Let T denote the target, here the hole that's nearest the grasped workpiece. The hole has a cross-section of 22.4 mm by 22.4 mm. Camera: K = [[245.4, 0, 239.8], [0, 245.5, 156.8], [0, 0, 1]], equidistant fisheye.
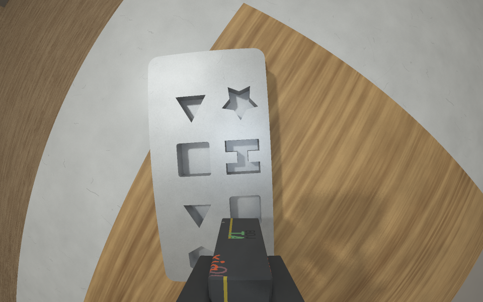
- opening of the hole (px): (245, 210)
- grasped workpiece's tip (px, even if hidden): (240, 234)
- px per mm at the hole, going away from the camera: 1.3
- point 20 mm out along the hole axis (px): (246, 219)
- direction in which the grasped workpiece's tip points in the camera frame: [0.00, -0.06, 1.00]

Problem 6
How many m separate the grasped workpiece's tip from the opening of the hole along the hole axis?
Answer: Can't tell exactly from this far: probably 0.0340 to 0.0530 m. A closer look would help.
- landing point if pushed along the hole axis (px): (240, 213)
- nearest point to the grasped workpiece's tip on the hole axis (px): (247, 231)
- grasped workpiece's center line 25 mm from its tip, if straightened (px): (240, 254)

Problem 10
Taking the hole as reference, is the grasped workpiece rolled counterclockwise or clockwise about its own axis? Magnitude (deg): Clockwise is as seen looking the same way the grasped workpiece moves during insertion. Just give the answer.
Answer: 3° clockwise

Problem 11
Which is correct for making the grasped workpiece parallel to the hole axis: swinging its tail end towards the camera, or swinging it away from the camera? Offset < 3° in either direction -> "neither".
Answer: neither

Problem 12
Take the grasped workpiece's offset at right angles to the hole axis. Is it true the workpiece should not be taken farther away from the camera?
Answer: Yes
